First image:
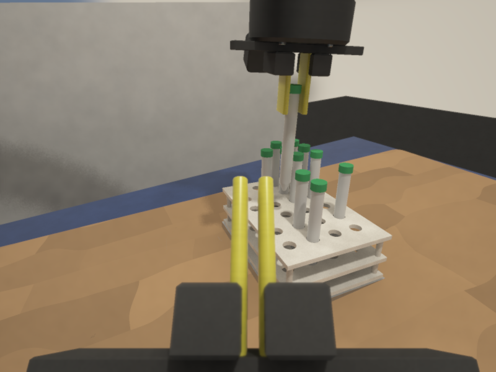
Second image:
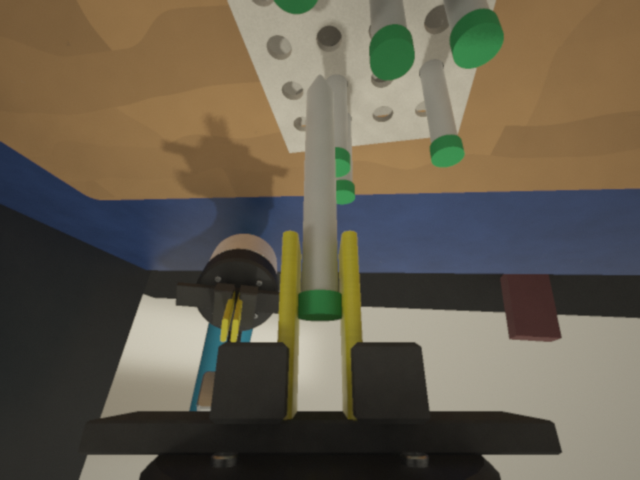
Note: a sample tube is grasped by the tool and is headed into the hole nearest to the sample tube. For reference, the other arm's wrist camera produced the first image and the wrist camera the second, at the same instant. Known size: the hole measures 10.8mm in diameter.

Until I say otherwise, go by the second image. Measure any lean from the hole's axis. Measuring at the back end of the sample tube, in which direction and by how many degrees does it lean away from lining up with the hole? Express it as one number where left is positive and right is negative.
-2°

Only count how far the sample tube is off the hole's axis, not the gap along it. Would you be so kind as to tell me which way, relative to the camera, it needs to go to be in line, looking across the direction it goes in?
Away from the camera

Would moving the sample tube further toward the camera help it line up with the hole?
No

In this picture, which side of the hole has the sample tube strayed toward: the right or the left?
It has strayed toward the left.

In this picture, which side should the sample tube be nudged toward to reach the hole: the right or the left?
It should be nudged toward the right.

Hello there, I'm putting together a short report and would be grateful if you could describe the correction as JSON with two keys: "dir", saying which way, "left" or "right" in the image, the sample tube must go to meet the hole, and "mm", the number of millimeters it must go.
{"dir": "right", "mm": 3.1}
